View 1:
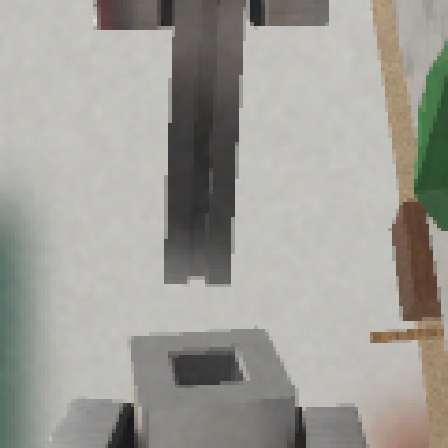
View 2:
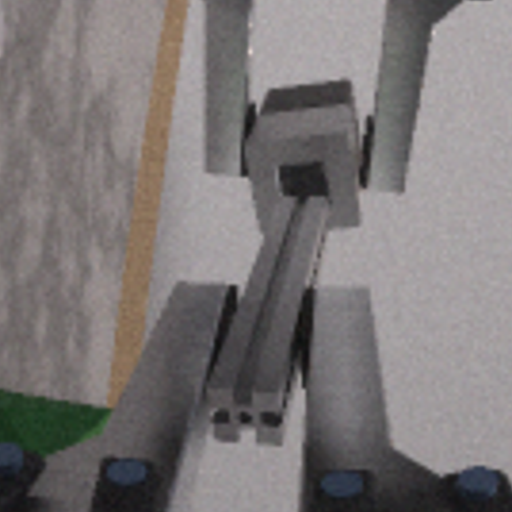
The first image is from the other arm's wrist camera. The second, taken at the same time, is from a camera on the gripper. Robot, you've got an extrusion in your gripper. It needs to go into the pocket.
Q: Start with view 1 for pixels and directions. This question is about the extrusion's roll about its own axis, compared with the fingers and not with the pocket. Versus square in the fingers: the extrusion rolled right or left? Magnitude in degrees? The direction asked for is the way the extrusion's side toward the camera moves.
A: right, 2 degrees
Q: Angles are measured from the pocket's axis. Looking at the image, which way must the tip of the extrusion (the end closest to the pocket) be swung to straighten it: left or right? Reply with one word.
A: right
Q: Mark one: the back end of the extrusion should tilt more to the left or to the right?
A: left
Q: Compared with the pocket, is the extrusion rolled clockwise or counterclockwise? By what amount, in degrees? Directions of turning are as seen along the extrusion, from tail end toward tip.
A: clockwise, 7 degrees
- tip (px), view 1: (196, 271)
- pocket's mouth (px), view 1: (207, 365)
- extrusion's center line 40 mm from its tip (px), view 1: (207, 17)
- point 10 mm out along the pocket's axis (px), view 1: (206, 312)
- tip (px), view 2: (303, 218)
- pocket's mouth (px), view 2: (303, 186)
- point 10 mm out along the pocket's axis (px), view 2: (299, 203)
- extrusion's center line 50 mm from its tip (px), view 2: (266, 347)
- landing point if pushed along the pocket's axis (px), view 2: (309, 187)
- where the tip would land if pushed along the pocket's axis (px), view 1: (198, 364)
